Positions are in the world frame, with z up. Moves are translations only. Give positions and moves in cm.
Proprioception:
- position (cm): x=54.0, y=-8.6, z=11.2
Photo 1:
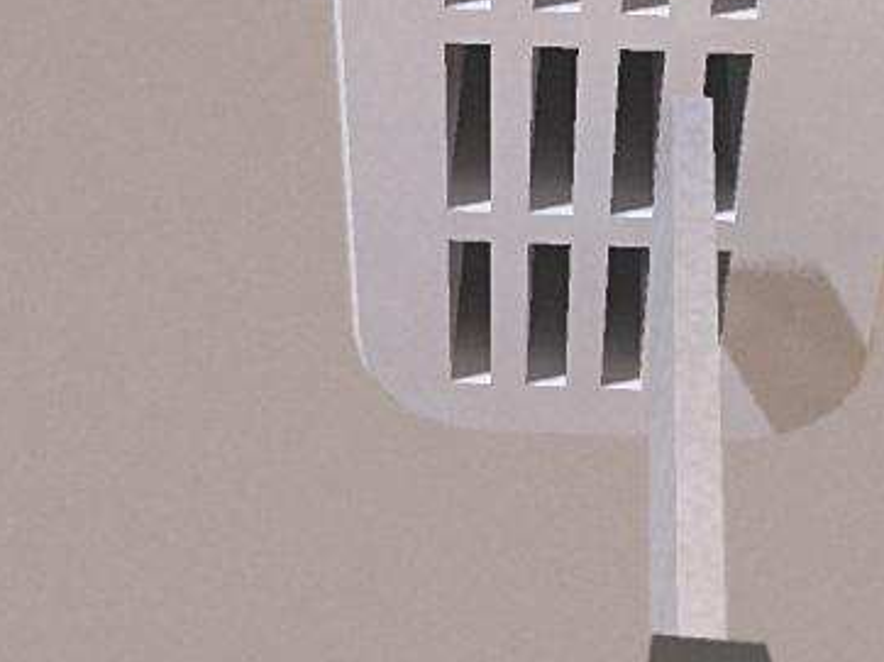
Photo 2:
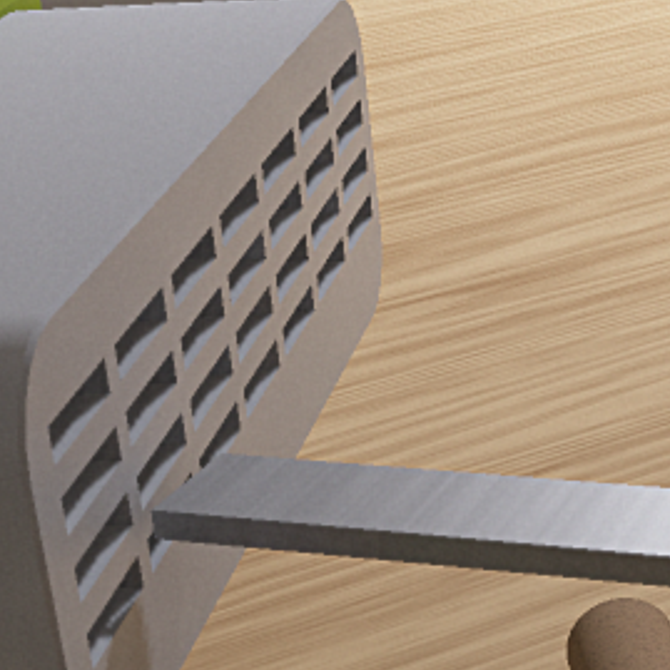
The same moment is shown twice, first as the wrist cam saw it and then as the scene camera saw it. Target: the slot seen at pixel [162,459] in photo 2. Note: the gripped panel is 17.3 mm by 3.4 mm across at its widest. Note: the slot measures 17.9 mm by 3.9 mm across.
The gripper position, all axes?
x=54.0, y=-8.6, z=11.2
